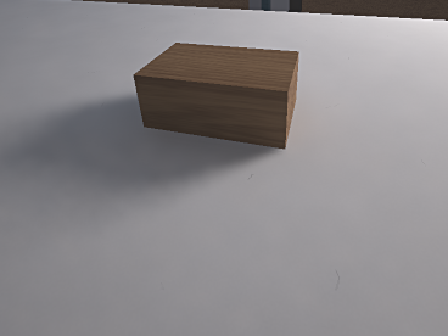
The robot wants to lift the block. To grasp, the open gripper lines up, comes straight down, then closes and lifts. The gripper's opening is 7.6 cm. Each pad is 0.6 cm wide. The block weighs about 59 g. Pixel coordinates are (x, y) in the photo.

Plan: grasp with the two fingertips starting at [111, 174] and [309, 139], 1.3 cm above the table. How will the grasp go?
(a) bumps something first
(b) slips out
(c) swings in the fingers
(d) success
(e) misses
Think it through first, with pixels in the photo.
Way in: clear.
Between the pads: nothing. They close 0.9 cm to the side of it.
Answer: e
